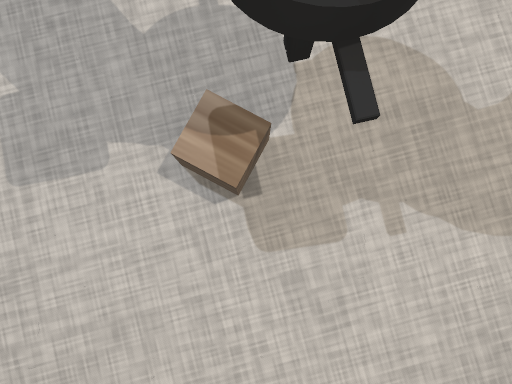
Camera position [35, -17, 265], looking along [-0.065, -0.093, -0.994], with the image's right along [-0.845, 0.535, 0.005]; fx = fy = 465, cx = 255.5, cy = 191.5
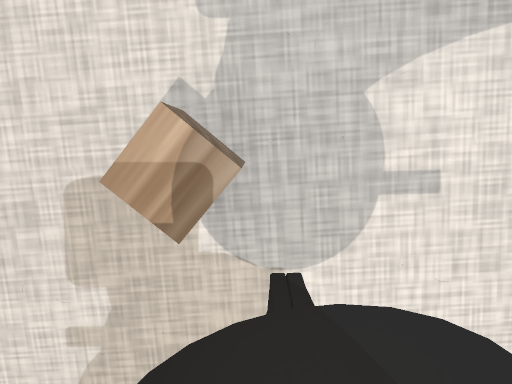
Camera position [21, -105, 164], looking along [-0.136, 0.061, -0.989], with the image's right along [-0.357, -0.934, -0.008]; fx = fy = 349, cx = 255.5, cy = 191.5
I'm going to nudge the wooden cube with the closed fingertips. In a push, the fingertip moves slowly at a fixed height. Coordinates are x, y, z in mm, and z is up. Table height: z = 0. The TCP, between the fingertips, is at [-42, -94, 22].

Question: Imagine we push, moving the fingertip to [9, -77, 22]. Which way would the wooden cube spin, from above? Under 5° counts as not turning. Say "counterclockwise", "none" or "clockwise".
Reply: none

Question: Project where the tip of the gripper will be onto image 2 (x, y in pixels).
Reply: [205, 191]
